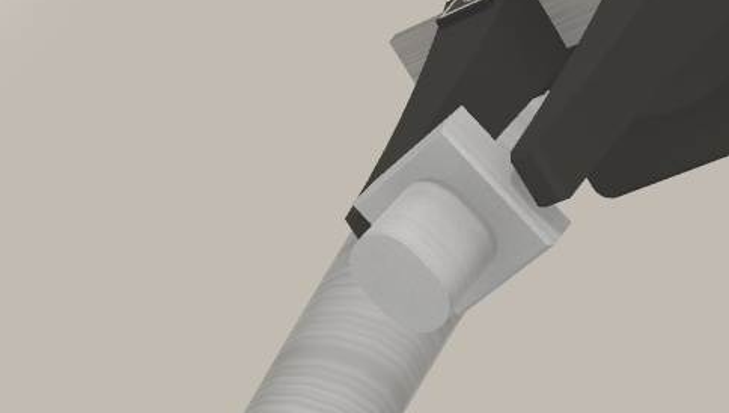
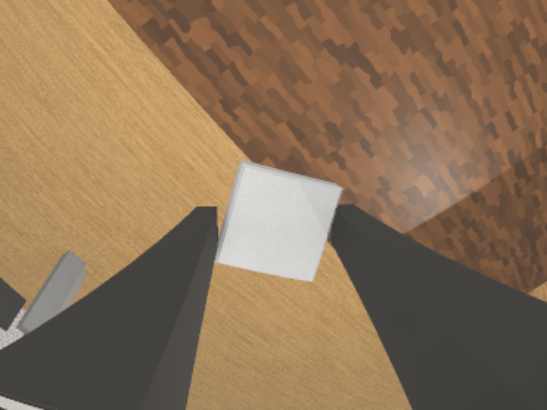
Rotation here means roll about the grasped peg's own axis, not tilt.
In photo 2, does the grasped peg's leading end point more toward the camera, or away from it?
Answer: away

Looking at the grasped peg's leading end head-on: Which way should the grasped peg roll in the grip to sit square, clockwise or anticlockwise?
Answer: clockwise

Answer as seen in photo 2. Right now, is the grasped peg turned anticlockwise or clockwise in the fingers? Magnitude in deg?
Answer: clockwise, 16 deg
